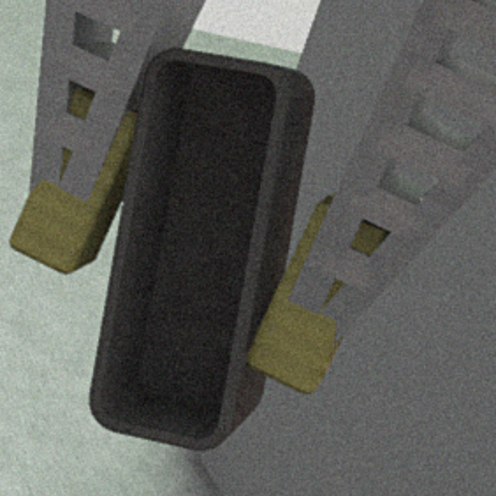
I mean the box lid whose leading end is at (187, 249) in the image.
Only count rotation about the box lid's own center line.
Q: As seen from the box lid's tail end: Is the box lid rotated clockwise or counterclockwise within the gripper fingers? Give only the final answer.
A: Clockwise

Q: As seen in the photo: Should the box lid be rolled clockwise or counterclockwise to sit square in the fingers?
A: Clockwise

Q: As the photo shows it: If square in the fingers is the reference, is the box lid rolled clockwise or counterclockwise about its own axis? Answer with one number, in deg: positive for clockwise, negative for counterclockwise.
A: -15

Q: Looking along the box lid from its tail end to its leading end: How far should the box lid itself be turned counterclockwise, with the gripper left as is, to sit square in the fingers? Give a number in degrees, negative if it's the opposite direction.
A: 15
